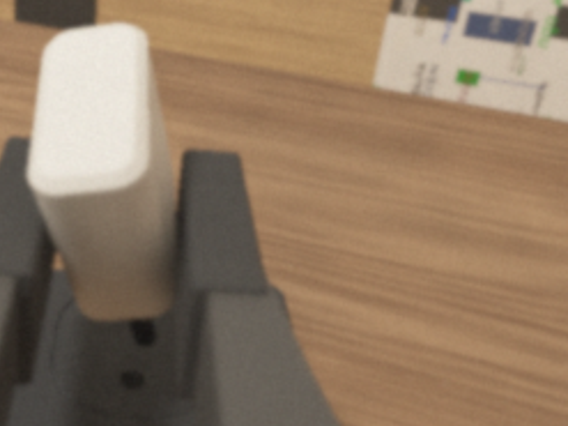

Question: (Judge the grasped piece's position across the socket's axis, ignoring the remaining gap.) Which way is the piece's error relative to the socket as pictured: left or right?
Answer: Right

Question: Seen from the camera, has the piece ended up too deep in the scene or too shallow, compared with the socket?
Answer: Too deep

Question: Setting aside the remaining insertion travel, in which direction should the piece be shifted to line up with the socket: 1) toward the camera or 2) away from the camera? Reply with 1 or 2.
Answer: 1

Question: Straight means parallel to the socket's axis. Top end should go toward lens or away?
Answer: away

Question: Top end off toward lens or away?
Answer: toward

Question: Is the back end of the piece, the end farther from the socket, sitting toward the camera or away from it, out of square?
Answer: Toward the camera

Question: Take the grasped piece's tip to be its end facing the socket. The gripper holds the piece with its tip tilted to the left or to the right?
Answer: The tip is tilted to the right.

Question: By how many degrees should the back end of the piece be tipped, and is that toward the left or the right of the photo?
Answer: 12°, toward the right.
